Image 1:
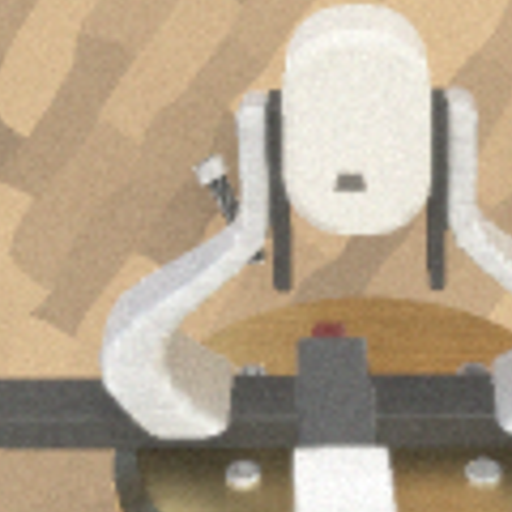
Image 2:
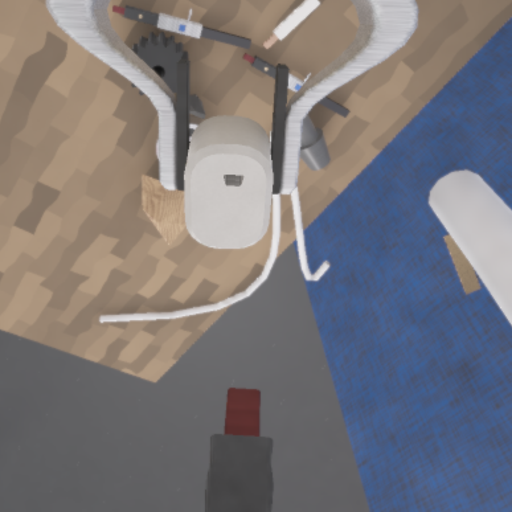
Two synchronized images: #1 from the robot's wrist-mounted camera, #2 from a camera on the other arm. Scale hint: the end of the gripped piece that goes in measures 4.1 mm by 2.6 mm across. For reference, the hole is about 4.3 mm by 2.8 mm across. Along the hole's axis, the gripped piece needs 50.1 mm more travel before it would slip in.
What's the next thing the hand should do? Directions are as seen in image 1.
Swing the gripped piece's rear end 3° to the left and 2° toward the viewer, pivoting on its tip. Move the gripped piece 2.0 mm to the right and 1.0 mm away from the viewer. Then push it straight in.
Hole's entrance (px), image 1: [350, 182]
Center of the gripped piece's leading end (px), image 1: [329, 332]
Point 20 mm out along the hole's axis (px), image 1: [349, 237]
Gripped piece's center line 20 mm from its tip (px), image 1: [336, 431]
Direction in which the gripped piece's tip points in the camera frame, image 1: [-0.02, -0.26, 0.96]
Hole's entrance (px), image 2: [233, 180]
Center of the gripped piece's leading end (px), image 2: [243, 394]
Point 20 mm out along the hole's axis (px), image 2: [232, 239]
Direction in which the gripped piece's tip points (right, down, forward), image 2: [0.03, -0.50, 0.86]
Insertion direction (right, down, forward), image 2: [-0.02, -0.54, 0.84]
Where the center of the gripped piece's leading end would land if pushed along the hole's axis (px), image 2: [242, 185]
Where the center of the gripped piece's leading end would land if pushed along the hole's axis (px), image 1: [335, 174]
